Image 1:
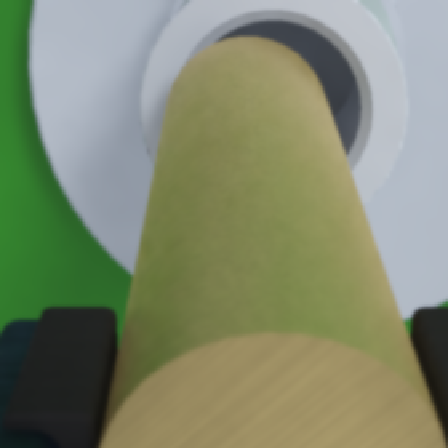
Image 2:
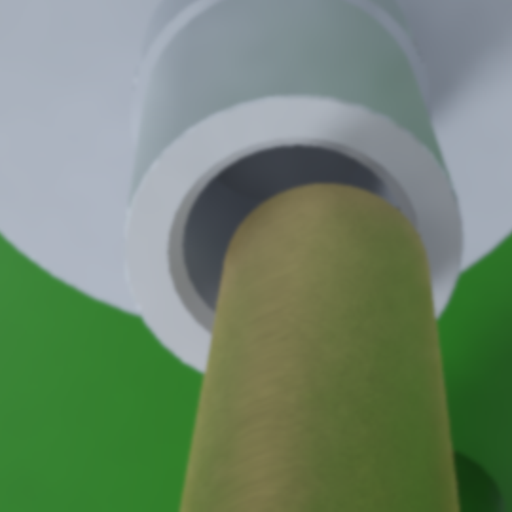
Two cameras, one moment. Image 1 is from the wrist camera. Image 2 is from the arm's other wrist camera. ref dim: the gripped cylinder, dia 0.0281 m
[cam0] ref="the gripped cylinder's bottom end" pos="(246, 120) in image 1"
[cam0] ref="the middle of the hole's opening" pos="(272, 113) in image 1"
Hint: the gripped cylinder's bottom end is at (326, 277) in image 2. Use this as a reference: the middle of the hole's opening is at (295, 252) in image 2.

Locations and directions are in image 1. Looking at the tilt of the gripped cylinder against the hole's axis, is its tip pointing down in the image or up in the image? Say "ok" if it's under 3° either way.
ok

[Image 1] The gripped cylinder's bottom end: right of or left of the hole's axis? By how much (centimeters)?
0.42 cm left

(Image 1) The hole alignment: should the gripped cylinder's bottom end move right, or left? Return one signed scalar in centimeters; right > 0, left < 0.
0.42

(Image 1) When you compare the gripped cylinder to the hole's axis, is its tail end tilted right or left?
right

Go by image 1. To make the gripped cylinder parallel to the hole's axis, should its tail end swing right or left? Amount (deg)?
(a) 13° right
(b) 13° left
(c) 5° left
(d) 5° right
c
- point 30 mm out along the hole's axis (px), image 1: (261, 160)
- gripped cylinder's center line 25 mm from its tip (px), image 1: (249, 161)
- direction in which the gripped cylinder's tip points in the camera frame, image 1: [0.00, -0.46, 0.89]
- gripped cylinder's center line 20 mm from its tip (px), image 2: (324, 359)
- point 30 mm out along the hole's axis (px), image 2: (307, 381)
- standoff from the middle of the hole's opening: 0.50 cm
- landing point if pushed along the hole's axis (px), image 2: (324, 258)
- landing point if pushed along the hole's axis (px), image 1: (248, 113)

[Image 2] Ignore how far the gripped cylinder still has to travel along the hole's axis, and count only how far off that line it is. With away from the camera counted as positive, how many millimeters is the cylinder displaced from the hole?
1.5 mm

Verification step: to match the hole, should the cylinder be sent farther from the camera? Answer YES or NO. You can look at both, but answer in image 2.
NO
